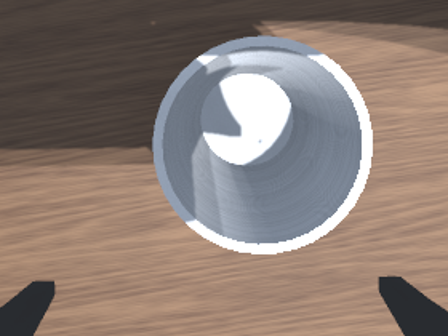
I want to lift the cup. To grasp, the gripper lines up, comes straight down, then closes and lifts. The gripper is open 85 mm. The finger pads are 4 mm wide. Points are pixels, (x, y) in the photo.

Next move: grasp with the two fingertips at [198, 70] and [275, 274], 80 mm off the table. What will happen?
A finger hits the cup on the way in.
